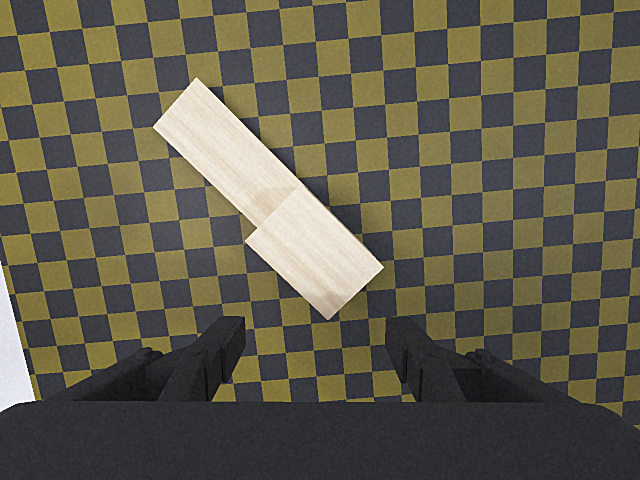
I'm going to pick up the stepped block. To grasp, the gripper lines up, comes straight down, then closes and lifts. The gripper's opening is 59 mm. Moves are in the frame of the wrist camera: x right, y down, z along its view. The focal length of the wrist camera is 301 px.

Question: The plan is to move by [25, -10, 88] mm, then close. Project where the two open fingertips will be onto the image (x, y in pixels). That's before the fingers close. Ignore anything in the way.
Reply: [310, 279] and [393, 280]

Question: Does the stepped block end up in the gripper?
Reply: No

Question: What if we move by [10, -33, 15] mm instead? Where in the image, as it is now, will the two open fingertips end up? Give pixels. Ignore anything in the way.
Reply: [273, 251] and [398, 251]

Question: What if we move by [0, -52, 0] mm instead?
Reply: [245, 207] and [385, 208]

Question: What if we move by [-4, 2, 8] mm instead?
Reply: [241, 330] and [372, 330]
